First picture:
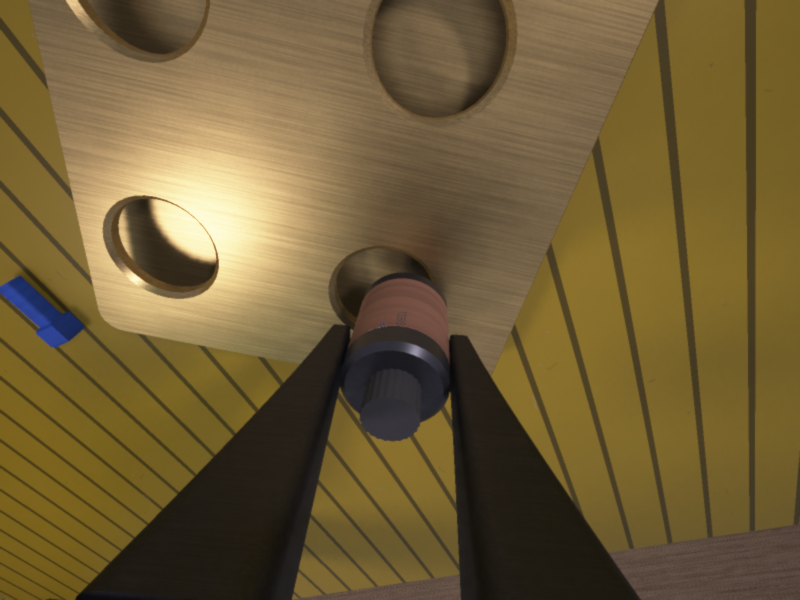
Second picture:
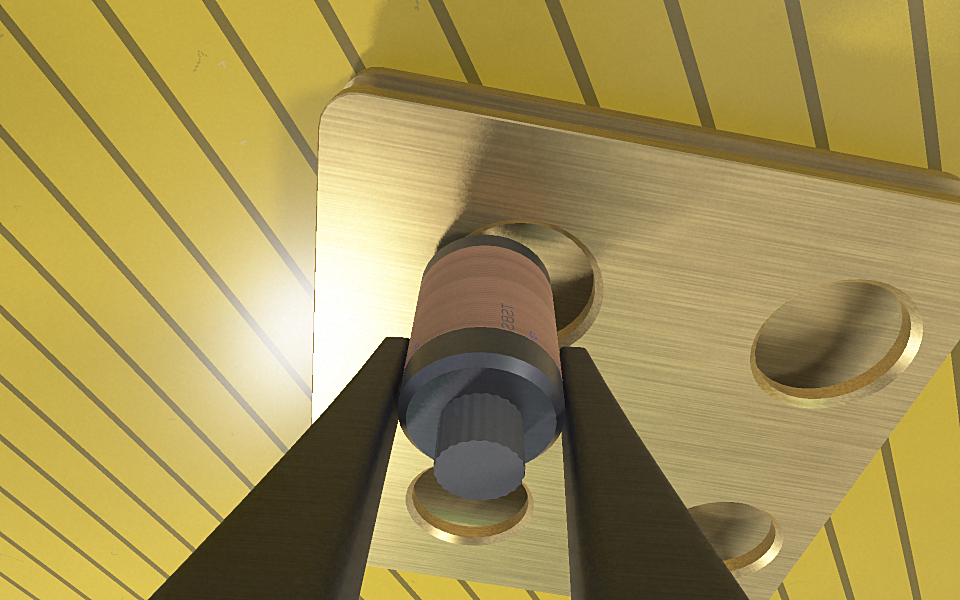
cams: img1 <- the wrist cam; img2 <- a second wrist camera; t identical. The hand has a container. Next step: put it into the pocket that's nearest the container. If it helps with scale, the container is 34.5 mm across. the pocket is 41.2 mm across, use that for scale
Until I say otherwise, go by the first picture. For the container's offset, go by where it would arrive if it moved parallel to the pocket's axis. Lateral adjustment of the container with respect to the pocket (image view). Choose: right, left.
Left
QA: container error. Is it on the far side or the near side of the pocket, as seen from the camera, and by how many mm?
Far side, 2.9 mm
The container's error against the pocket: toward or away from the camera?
Away
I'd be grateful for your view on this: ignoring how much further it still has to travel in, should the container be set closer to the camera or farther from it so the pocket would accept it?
closer
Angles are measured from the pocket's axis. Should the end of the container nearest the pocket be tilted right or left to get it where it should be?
left
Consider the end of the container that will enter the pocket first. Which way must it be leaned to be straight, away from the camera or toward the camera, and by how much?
Toward the camera, 2.5°
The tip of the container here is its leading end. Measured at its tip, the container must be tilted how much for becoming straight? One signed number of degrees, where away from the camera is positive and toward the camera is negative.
-2.5°
